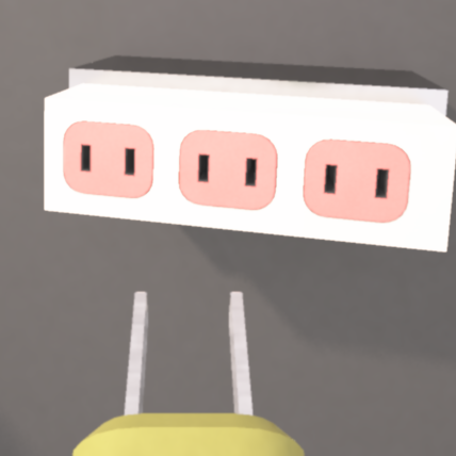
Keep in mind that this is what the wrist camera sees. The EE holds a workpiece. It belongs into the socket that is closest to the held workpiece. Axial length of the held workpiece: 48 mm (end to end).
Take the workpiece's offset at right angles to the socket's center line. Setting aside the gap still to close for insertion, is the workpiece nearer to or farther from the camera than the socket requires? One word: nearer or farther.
nearer
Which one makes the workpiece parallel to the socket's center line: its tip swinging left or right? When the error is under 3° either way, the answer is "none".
Right
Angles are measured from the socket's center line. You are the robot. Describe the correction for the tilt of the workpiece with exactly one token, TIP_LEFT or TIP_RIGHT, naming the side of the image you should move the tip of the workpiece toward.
TIP_RIGHT
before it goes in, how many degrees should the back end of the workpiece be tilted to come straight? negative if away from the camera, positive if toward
+25°
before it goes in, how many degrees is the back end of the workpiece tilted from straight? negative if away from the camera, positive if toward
-25°
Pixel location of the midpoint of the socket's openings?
(227, 170)
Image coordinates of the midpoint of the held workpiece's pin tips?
(188, 303)
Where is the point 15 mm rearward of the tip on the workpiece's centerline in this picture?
(188, 423)
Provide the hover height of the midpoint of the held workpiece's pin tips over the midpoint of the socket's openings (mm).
73.4 mm
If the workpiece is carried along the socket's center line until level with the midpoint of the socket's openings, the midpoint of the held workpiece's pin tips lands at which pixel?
(237, 159)
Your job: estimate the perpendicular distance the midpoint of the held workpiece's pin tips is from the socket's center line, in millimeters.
4.2 mm
